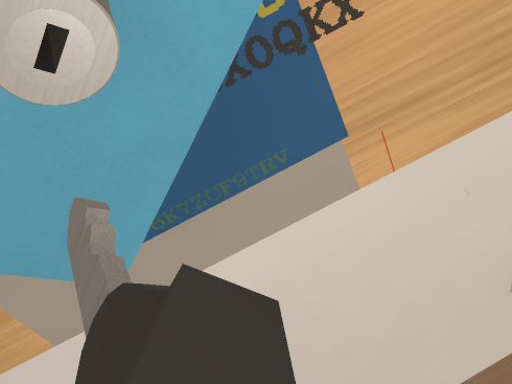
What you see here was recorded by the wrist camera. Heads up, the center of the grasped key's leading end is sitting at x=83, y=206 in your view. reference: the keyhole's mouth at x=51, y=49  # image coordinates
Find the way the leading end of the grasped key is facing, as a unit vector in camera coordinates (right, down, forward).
[-0.37, -0.68, 0.64]
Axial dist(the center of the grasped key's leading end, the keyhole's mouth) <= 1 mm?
no
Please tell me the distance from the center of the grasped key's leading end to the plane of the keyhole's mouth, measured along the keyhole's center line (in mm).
38.9
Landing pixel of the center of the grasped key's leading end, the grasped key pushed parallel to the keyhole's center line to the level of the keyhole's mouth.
x=55, y=46
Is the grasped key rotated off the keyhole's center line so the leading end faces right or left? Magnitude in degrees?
2° left
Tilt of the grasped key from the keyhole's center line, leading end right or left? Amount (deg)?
2° left
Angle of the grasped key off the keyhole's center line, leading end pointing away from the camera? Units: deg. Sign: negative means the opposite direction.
1
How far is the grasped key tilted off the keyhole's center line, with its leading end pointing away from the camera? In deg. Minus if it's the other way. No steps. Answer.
1
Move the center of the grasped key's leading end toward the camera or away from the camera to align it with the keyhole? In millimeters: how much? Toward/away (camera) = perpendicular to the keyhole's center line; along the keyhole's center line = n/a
0.4 mm away
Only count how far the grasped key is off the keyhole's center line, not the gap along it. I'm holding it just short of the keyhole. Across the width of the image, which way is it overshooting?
To the right.
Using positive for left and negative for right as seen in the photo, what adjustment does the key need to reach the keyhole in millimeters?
+0.7 mm
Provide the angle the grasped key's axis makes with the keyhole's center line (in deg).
3
